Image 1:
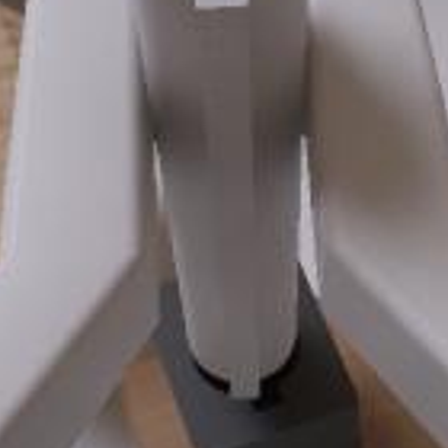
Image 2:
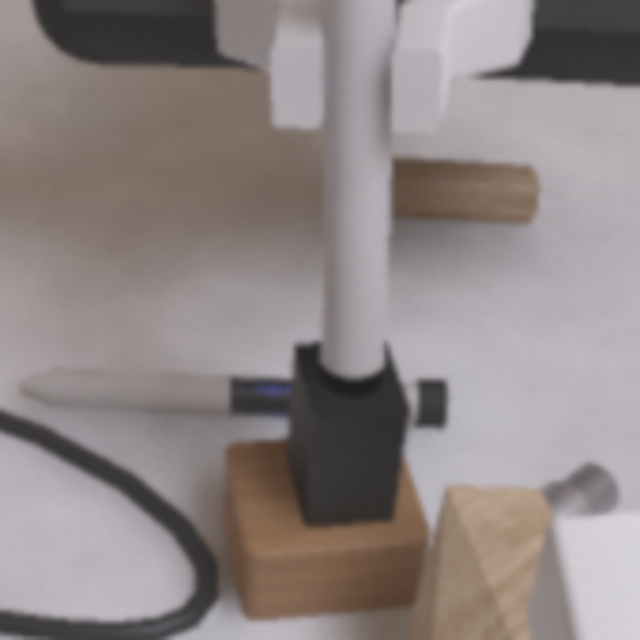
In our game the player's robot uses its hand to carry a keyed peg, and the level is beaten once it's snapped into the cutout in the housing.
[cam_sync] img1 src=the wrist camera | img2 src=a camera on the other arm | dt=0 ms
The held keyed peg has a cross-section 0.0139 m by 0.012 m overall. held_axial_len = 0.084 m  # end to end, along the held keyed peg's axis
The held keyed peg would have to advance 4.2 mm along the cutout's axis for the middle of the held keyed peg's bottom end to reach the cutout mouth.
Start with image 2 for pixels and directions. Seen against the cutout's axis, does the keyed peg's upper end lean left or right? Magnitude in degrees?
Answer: 4 deg left

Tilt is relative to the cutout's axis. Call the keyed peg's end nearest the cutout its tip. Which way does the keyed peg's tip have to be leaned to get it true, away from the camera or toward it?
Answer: Away

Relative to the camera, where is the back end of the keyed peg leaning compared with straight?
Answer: Away from the camera

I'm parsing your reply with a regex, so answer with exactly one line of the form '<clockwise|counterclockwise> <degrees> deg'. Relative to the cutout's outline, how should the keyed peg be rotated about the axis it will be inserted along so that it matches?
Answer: counterclockwise 16 deg

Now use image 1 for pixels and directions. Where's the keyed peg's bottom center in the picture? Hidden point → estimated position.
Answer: (241, 331)

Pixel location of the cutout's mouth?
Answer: (245, 346)

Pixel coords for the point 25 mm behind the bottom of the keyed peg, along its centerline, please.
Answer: (236, 250)

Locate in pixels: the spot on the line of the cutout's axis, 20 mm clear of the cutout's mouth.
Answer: (227, 268)

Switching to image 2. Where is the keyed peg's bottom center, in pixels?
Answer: (353, 359)

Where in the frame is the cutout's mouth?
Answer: (351, 376)

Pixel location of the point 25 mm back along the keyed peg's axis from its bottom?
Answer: (355, 244)

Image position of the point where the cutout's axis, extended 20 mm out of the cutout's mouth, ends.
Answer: (359, 293)

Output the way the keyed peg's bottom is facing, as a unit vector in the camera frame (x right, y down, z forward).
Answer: [0.01, 0.86, 0.52]

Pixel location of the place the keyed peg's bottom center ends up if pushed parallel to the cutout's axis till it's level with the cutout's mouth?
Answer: (351, 376)

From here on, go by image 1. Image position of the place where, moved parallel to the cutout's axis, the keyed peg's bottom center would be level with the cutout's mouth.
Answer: (245, 346)

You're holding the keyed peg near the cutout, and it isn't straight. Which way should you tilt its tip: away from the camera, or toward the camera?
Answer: toward

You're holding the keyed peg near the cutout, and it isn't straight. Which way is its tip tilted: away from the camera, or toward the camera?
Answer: away
